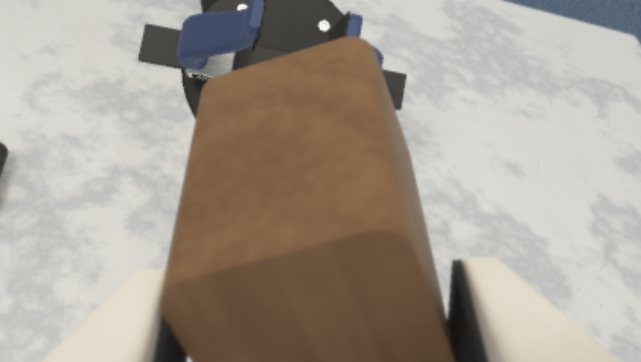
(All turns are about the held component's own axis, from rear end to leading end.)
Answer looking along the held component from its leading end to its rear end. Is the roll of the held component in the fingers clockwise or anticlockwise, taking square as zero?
clockwise
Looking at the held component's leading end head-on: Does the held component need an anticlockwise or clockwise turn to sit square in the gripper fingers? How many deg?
16.9° anticlockwise
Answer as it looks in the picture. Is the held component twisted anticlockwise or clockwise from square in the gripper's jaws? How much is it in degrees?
16.9° anticlockwise
